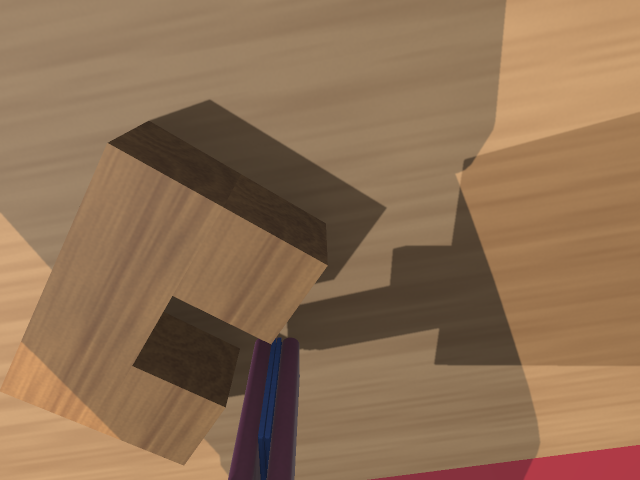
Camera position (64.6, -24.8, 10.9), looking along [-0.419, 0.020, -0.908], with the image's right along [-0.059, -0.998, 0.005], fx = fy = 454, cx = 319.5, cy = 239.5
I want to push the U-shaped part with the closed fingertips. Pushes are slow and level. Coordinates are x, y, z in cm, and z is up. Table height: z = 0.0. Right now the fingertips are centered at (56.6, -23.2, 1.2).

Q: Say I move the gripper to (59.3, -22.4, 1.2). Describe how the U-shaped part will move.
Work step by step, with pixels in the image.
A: The push goes from (277, 360) to (233, 274).
In the image, it goes mostly up.
The center of mass is at (158, 300).
The push's line passes right of the center of mass.
Pushing up, right of the center of mass, turns it counterclockwise.
Answer: It slides, and turns counterclockwise by about 25° (seen from above).

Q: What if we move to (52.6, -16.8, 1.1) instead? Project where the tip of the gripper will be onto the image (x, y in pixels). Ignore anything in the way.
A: (85, 470)
